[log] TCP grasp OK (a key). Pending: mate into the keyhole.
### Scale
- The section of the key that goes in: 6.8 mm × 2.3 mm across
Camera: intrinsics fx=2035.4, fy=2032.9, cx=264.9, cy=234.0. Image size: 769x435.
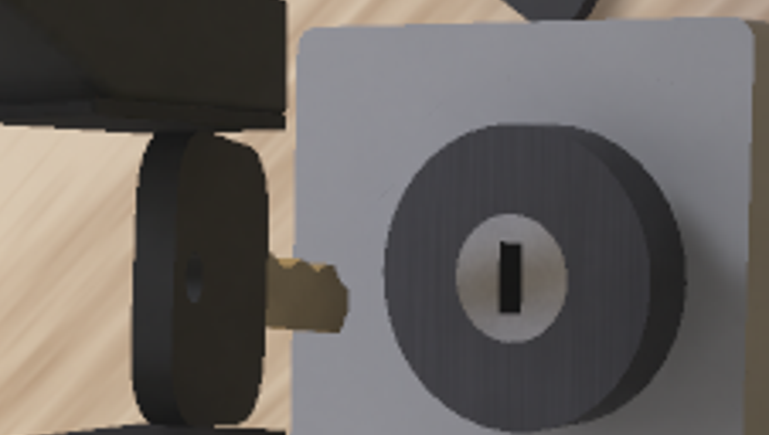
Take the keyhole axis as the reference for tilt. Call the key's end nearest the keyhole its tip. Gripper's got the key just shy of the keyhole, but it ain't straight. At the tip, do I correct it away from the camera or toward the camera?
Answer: Toward
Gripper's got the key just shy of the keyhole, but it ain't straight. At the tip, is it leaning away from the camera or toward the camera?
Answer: Away
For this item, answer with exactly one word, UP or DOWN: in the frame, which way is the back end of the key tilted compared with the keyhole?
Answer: UP
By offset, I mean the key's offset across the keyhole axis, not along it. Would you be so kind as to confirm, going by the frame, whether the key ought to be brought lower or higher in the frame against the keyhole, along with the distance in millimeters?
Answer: Higher, 1 mm
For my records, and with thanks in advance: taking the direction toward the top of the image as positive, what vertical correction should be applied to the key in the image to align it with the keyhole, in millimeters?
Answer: +1 mm
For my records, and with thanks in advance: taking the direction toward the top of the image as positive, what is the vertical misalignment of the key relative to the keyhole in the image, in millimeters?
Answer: -1 mm
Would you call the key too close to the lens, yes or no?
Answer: No
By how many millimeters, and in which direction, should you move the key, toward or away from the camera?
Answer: 14 mm toward the camera
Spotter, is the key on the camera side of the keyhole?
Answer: No
